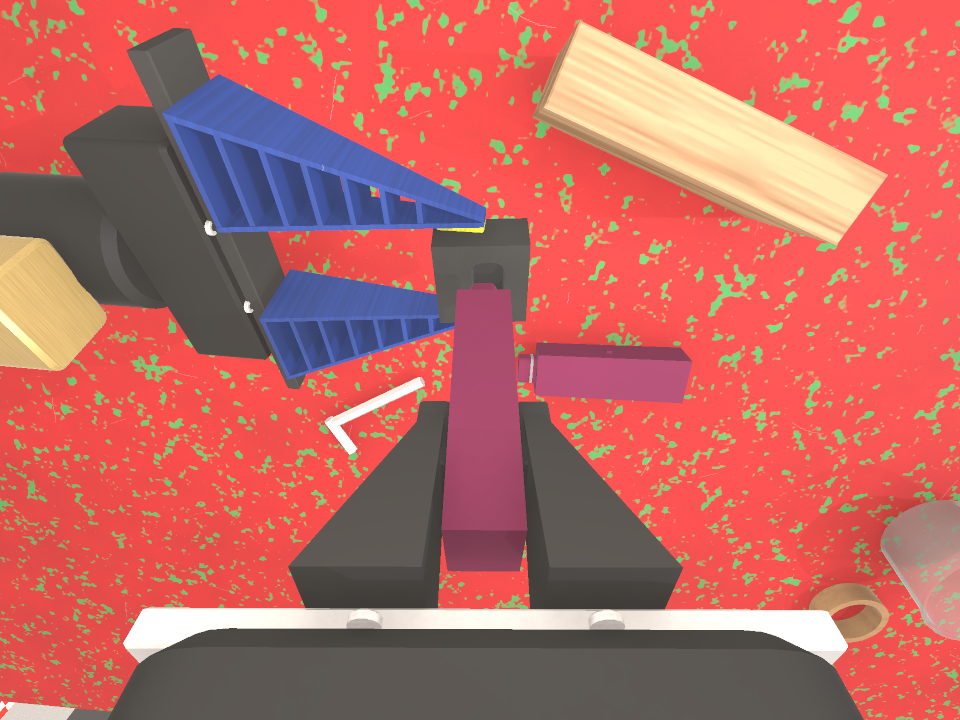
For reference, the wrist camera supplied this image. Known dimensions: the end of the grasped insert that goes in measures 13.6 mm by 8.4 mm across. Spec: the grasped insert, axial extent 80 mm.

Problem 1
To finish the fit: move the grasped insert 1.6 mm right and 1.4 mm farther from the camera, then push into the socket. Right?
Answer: Yes. It's already straight, so go ahead.

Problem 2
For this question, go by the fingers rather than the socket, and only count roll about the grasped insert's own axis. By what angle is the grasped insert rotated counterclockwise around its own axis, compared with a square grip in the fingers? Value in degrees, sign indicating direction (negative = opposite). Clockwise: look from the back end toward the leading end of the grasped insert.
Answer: 0

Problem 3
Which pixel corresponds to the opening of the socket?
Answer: (488, 282)

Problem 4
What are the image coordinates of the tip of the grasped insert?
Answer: (483, 298)

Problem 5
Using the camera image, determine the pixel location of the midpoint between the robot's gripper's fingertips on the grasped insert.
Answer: (483, 417)

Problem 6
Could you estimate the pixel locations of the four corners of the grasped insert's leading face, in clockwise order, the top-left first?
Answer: (470, 282), (496, 282), (495, 313), (471, 313)

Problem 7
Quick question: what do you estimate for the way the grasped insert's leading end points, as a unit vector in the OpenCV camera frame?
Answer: [0.00, -0.74, 0.67]

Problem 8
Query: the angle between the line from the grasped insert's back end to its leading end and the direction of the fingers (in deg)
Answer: 12

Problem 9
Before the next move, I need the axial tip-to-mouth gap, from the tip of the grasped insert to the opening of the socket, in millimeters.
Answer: 10.0

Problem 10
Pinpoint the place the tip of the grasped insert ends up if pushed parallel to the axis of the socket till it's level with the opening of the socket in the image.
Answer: (483, 279)

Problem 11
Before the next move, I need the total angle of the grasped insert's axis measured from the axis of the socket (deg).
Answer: 0
